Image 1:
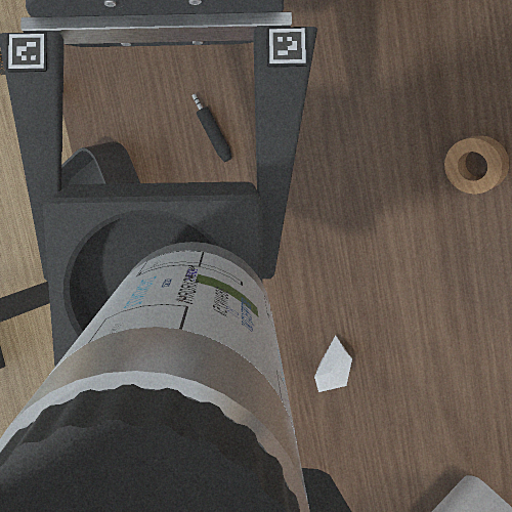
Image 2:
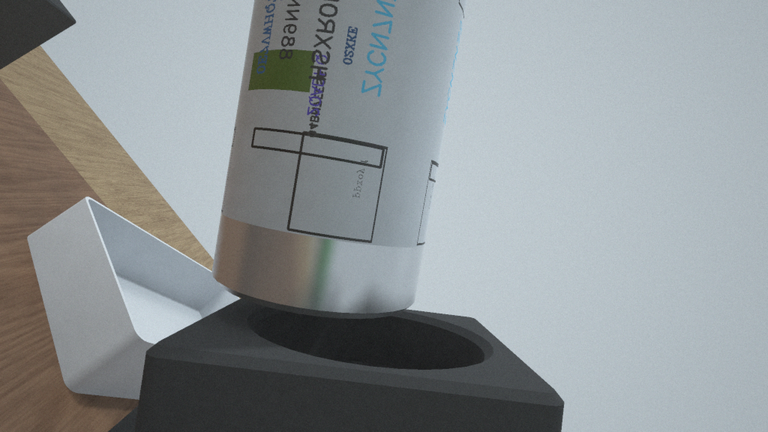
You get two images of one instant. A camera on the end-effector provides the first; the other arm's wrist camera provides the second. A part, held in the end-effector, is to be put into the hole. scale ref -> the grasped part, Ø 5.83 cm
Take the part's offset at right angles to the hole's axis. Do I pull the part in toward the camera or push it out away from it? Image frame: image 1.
Pull it in toward the camera, 3 mm.

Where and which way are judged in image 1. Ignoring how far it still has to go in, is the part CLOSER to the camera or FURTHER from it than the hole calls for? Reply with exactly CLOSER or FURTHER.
FURTHER

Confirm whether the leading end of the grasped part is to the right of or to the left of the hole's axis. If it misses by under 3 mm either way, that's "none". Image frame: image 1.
right

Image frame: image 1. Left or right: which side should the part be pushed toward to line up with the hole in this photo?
left

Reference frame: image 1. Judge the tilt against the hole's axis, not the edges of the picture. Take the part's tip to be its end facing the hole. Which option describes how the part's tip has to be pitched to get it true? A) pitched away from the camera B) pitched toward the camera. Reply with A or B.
B

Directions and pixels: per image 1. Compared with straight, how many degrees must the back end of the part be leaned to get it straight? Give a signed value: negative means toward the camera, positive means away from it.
+4°
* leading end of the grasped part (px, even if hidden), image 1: (193,317)
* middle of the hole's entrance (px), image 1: (148,293)
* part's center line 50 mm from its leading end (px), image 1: (180,370)
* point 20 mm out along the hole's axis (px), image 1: (142,313)
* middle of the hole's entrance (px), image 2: (370,327)
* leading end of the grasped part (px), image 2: (316,288)
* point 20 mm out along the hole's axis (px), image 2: (379,256)
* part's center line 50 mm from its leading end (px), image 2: (343,119)
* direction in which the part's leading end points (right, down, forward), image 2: [-0.17, 0.99, 0.03]
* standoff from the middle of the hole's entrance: 8 mm
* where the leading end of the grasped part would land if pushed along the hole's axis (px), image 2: (312,315)
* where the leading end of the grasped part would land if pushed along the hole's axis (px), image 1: (194,309)
